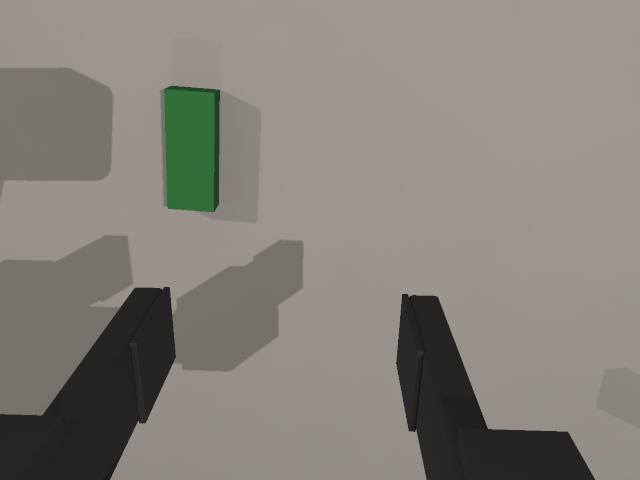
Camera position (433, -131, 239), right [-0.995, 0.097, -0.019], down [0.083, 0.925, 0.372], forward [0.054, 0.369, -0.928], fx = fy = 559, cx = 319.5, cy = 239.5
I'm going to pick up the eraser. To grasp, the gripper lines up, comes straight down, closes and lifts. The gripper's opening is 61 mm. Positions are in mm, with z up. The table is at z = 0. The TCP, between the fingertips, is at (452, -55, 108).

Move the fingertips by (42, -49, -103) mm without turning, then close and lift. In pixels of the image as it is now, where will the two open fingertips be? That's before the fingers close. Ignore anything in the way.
(117, 100) and (264, 104)

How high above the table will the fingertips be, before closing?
5 mm

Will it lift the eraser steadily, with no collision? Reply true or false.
true
